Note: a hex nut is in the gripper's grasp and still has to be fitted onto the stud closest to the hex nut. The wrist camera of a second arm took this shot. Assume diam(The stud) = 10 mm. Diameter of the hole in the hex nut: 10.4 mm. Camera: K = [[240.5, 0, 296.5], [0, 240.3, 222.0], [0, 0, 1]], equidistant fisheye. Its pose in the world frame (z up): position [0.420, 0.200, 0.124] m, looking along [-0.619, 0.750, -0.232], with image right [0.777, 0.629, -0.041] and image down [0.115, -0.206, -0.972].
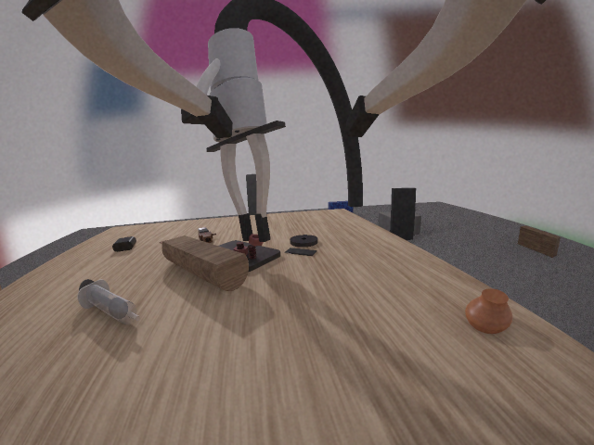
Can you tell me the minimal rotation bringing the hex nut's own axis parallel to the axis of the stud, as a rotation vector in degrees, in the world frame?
[1, -10, 0]
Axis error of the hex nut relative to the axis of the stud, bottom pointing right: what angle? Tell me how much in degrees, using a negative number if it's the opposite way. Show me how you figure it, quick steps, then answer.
Bottom at (256, 243)
10 mm back along its center line: (256, 235)
If it were straight, that would be at (255, 235)
The difference has a component of 1.1 px right
At about 0.84 px/mm, that's 1.1 / 0.84 = 1.3 mm
Its top leans asin(1.3 / 10) = 7° that way, so its bottom points left
Final answer: -7
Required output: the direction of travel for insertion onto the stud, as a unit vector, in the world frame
[0.00, 0.00, -1.00]
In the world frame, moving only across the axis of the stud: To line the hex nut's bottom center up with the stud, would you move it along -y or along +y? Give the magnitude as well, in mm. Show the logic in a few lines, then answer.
Move right ≈ -5.9 mm, along [0.64, 0.77, 0.00]
Move to the far side ≈ -1.2 mm, along [-0.77, 0.64, 0.00]
y: -5.9 × 0.77 + -1.2 × 0.64 = -5.3 mm
Final answer: 5.3 mm -y
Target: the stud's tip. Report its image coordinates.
(251, 245)
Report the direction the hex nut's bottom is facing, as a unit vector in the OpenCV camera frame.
[-0.11, 0.94, 0.32]
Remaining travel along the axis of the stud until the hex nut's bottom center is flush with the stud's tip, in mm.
2.3 mm
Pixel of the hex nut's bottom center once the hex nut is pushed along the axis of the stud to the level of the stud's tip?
(256, 244)
